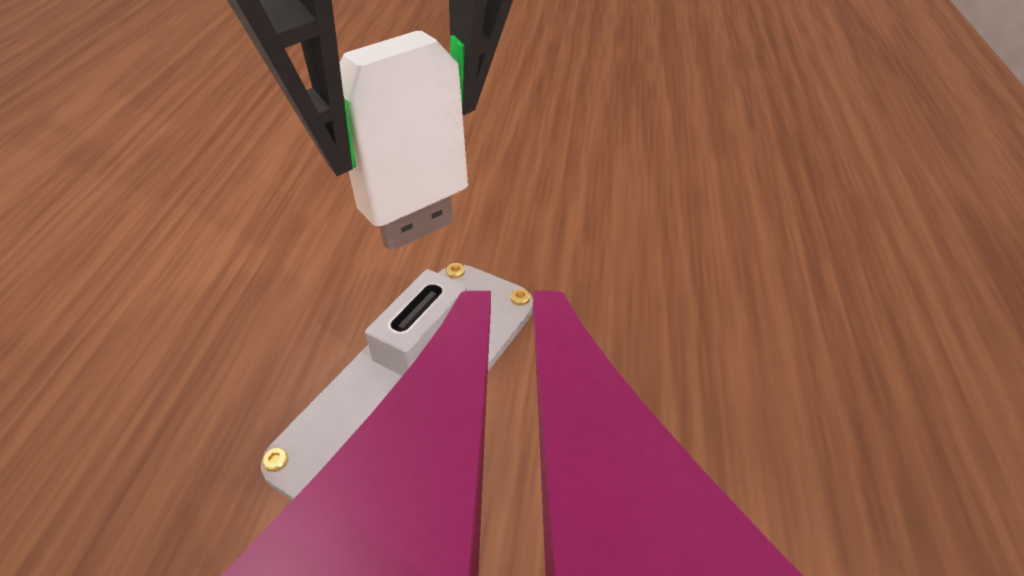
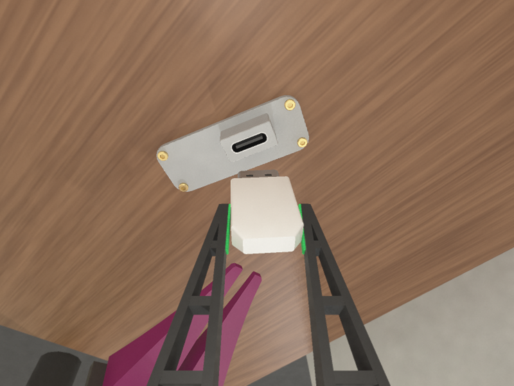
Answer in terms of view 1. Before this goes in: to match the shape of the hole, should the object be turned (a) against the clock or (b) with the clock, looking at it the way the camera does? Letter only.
a
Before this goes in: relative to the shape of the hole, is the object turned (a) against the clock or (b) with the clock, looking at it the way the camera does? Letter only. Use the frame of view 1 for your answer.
b
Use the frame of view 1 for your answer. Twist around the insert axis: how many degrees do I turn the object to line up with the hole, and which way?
22°, counterclockwise
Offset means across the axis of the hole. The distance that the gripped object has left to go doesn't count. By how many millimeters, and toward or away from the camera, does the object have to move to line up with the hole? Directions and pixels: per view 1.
2 mm away from the camera.
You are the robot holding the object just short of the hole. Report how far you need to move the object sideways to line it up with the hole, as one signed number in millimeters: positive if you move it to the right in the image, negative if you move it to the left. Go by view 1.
-4 mm
